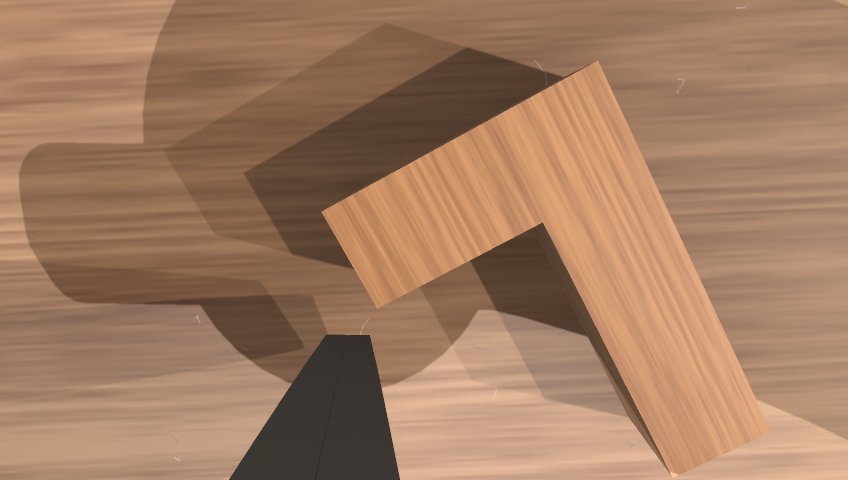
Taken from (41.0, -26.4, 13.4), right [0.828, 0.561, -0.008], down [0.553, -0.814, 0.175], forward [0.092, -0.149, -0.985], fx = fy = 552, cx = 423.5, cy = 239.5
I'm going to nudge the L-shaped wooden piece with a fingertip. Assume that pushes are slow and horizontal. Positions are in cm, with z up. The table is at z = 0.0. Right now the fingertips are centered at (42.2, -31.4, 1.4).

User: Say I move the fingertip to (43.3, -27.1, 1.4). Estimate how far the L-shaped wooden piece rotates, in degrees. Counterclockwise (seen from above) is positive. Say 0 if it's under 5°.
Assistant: -15

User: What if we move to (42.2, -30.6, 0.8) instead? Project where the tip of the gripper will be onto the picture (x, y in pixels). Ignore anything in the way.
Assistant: (373, 319)

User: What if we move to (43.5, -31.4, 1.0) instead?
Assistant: (396, 377)

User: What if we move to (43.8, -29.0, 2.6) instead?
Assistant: (469, 328)
